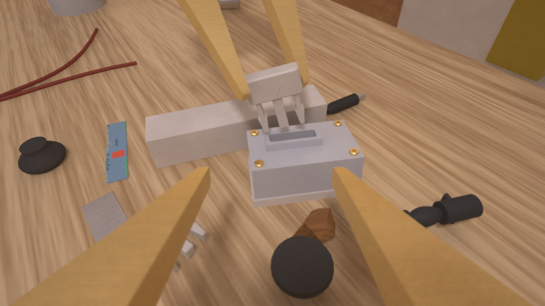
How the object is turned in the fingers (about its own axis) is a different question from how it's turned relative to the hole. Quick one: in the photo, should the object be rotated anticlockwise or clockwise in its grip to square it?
It should be rotated anticlockwise in its grip.

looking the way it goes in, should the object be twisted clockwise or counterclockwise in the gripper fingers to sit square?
counterclockwise

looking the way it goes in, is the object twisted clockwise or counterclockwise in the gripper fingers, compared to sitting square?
clockwise

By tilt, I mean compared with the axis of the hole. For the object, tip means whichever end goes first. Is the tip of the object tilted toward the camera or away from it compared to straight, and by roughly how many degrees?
Away from the camera, 3°

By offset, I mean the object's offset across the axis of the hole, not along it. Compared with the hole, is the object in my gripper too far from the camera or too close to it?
It's too far from the camera.

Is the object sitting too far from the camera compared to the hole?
Yes

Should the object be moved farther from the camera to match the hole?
No

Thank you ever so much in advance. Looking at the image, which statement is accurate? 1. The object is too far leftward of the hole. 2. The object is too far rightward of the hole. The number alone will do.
1

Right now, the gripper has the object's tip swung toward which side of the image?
Right

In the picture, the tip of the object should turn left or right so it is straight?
left

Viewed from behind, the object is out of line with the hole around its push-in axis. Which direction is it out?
Clockwise

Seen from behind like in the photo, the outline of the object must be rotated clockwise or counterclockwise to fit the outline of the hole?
counterclockwise

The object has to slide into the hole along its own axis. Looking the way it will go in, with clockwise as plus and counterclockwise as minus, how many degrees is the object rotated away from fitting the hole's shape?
+4°
